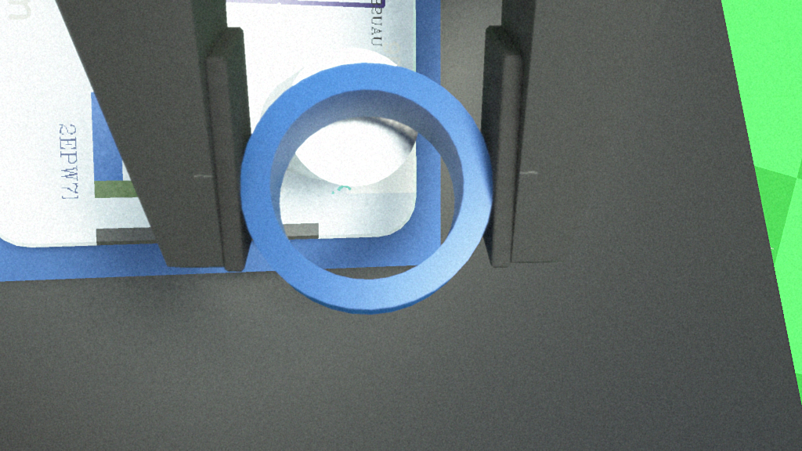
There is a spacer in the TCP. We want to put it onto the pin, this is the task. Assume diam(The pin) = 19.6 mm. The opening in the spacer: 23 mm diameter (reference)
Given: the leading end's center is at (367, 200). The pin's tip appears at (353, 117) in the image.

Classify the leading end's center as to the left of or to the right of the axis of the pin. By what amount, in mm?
0.4 mm left

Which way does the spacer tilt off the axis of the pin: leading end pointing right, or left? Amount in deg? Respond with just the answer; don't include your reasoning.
12° right

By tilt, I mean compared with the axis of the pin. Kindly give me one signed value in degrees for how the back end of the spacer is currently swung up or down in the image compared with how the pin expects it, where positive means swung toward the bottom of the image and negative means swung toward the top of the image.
-14°

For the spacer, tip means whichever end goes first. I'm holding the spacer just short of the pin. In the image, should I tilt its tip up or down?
Up

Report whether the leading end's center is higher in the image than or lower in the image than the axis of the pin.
lower

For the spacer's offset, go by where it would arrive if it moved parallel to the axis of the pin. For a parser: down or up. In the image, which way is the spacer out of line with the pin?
down
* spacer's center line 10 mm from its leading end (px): (367, 185)
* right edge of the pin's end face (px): (419, 118)

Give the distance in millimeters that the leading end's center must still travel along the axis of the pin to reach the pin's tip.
Unclear when looking along the axis: probably 4 to 17 mm. A look from the side would settle it.
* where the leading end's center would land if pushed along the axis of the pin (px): (351, 196)
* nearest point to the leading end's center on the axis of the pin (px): (369, 114)
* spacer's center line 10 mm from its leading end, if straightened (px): (384, 205)
